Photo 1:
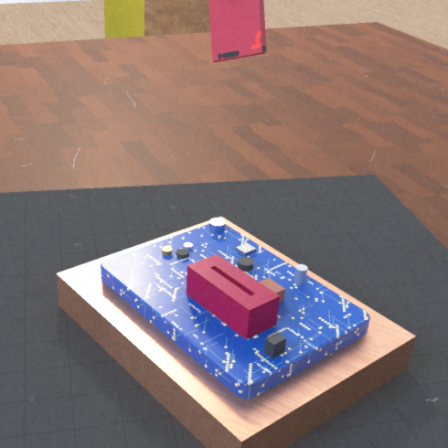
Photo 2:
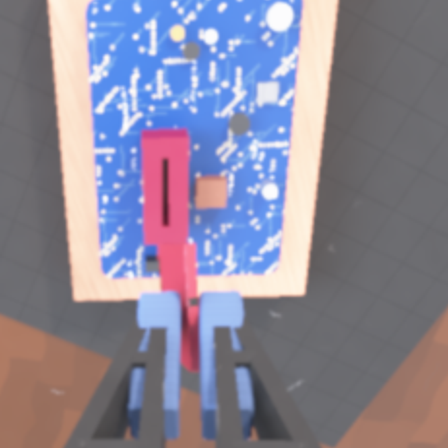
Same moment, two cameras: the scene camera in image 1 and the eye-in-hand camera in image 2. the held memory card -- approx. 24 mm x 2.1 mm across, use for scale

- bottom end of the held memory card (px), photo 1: [238, 57]
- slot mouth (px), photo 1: [232, 280]
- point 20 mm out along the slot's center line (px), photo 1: [235, 236]
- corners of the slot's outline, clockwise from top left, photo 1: [210, 267], [215, 265], [255, 293], [250, 295]
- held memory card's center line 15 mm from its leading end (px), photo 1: [235, 10]
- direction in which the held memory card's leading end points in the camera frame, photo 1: [0.07, 0.98, 0.17]
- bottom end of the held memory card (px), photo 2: [165, 296]
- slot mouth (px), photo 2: [165, 193]
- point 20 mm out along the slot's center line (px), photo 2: [167, 211]
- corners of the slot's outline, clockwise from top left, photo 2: [161, 158], [169, 157], [169, 226], [162, 226]
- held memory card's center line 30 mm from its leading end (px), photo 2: [191, 308]
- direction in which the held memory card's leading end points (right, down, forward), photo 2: [-0.09, -0.17, 0.98]
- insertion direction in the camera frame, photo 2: [0.03, -0.52, 0.86]
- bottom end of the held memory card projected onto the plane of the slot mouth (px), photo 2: [157, 187]
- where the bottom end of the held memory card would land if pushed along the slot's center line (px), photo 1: [223, 280]

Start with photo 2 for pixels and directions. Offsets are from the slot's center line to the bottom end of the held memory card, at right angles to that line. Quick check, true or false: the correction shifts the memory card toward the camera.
False

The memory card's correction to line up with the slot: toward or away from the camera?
Away

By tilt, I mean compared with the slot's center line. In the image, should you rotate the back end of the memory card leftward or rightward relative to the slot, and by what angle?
Leftward, 10°

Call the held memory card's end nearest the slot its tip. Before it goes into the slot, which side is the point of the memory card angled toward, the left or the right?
It's angled toward the left.

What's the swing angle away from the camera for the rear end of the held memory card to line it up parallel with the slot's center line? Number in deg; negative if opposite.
20

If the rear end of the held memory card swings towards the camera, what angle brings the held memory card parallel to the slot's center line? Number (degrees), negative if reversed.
-20

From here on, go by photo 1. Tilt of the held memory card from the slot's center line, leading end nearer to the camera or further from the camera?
nearer

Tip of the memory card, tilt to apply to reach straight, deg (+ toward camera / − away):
-21°

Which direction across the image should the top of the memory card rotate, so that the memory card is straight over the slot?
Right

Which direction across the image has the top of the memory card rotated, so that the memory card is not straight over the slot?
Left
